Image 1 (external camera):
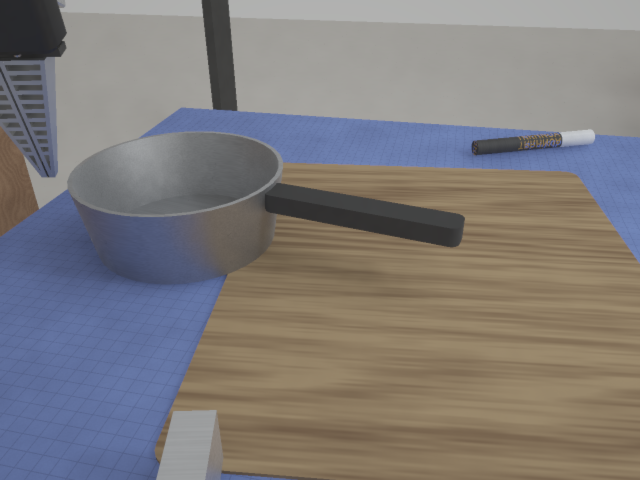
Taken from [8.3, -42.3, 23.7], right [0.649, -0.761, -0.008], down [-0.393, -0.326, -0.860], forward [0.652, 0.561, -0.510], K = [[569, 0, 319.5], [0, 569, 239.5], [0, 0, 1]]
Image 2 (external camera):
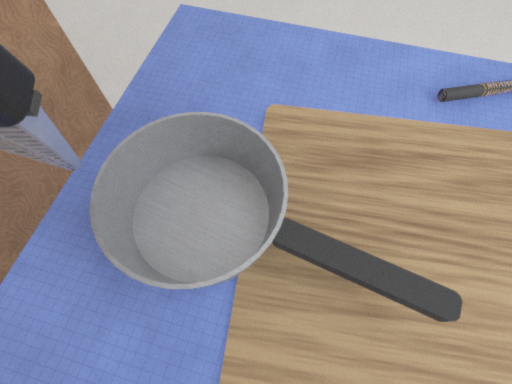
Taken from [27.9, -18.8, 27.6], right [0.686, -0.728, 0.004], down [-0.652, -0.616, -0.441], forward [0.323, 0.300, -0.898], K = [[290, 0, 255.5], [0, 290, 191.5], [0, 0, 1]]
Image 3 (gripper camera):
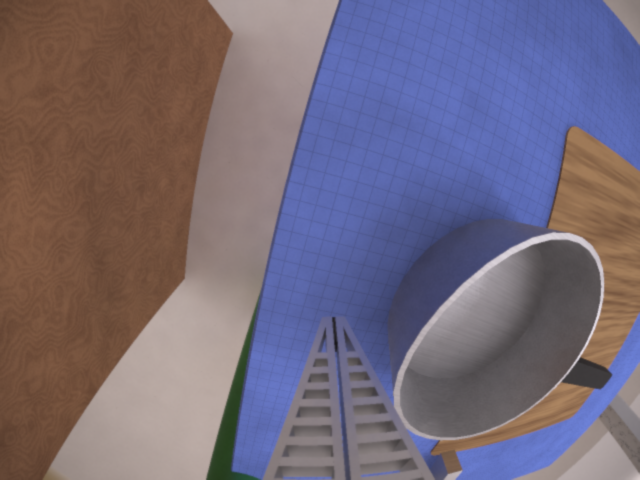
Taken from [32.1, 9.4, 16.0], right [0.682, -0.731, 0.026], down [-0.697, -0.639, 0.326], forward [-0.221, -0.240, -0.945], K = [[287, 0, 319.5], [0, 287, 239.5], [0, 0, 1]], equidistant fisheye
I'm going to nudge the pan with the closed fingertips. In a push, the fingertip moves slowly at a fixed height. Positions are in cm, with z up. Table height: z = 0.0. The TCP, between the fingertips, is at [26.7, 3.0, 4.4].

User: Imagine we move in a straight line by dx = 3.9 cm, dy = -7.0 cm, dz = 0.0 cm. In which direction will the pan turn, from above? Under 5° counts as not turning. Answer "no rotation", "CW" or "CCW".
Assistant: no rotation

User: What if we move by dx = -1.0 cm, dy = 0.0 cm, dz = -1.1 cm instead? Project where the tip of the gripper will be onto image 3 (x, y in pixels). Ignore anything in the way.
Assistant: [319, 321]

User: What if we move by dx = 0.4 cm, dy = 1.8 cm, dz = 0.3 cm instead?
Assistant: [311, 298]

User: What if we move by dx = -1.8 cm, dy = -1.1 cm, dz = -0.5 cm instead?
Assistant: [322, 347]

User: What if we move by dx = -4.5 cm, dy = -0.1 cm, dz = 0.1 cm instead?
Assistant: [277, 370]
